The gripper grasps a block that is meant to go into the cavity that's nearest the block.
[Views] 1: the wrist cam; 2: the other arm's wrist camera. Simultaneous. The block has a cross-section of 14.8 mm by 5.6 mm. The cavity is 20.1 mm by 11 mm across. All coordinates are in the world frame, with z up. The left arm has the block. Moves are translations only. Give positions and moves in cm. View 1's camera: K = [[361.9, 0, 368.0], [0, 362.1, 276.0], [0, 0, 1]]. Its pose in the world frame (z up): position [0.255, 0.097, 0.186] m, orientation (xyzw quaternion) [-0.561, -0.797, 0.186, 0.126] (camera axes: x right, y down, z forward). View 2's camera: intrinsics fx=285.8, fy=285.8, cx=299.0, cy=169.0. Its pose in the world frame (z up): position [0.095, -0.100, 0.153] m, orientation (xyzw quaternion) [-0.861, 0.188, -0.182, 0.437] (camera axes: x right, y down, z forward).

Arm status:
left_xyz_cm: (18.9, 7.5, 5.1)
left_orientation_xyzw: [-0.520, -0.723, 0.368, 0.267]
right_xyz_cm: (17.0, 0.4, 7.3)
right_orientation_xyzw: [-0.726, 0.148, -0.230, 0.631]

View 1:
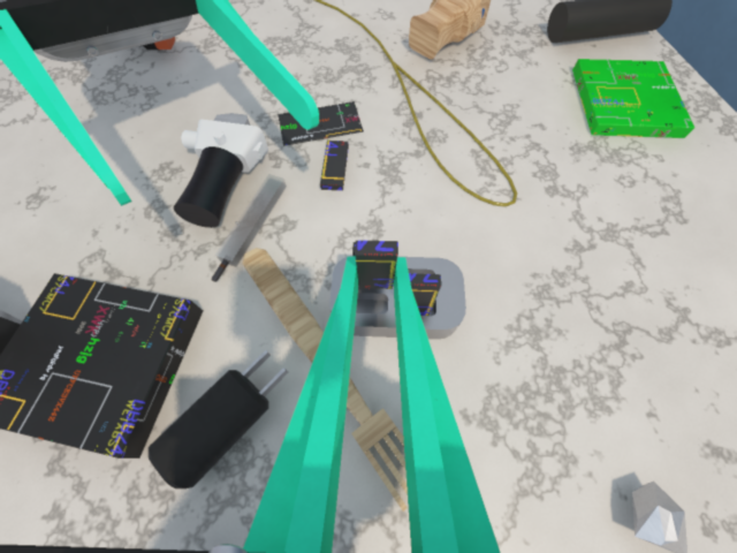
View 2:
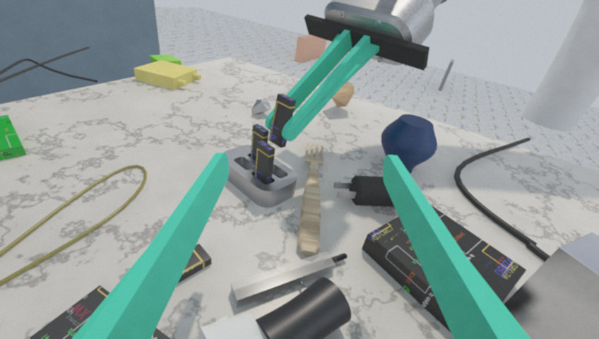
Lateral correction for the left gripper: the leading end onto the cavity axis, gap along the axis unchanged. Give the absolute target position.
(19.0, 7.2, 5.1)
